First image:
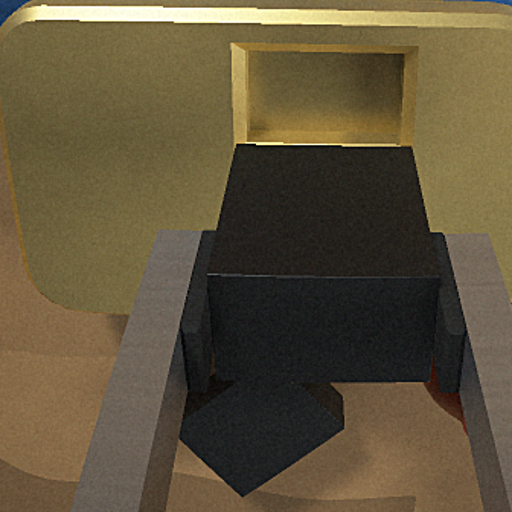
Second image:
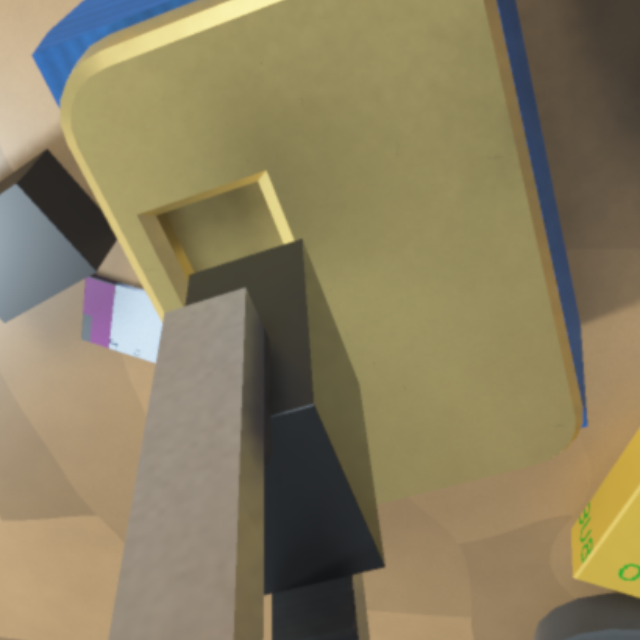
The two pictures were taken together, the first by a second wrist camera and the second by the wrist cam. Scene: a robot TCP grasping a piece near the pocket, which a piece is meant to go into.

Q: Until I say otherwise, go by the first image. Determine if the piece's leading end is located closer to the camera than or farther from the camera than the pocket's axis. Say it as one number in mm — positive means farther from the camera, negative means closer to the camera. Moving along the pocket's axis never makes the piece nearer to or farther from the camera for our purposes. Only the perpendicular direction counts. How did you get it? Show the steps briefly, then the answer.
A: The first image: leading end at [323, 192], pocket at [324, 103]
The second image: leading end at [278, 331], pocket at [237, 275]
Let g be the gap along the axis, d the offset away from the first image's camera, and s the offset to the right in the first image
s ≈ 0.1 mm
In the first image it looks 13.0 mm out along the axis: 0.39 g + 0.92 d = 13.0
In the second image it looks 7.3 mm out along the axis: 0.53 g - 0.34 d - 0.78 s = 7.3
Solving: g = 18.1 mm, d = 6.5 mm
Final answer: 6.5
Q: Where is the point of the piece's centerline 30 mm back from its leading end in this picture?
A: [323, 319]
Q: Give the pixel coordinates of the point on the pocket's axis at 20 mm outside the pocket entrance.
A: [323, 159]
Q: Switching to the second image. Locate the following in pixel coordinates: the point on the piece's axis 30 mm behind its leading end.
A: [281, 493]
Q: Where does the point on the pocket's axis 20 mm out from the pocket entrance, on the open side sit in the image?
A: [233, 353]
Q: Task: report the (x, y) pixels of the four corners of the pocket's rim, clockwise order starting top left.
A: [154, 221], [258, 186], [314, 325], [219, 353]
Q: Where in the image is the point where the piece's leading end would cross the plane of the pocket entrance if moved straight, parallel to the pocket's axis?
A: [276, 262]
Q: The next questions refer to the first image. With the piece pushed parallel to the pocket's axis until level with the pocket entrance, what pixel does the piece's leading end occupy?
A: [324, 139]
